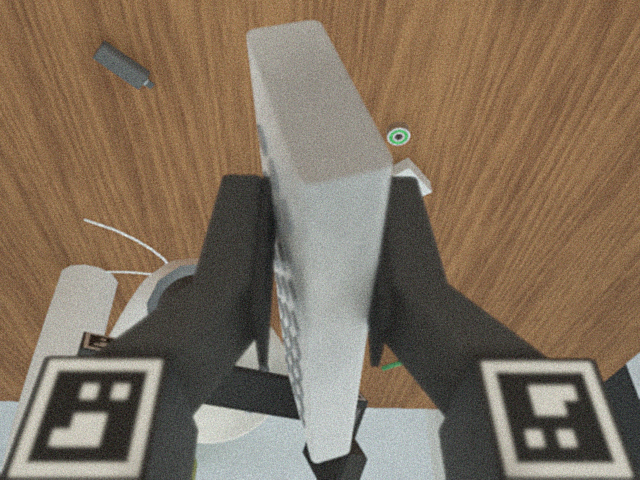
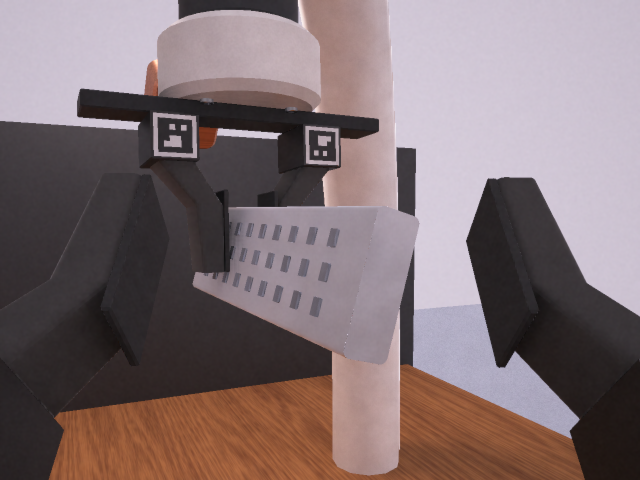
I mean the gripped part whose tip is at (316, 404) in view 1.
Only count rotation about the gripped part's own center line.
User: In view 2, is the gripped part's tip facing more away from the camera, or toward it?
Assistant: toward
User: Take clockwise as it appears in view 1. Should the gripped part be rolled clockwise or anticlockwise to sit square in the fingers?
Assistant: clockwise
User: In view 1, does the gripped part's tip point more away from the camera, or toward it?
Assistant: away
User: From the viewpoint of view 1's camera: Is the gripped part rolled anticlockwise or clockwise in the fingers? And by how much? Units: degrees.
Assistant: 16 degrees anticlockwise
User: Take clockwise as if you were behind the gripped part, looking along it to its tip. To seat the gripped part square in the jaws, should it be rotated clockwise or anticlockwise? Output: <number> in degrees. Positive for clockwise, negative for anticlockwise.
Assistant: 16
